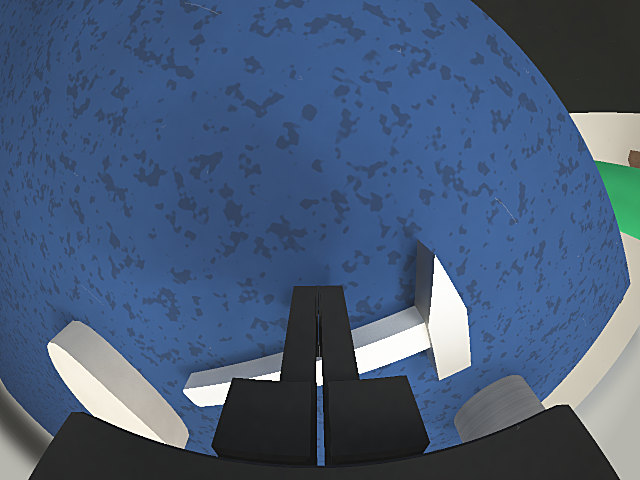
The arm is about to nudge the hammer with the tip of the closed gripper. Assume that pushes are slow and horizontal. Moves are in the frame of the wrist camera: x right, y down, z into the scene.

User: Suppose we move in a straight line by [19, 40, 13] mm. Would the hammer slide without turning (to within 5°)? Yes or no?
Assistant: No
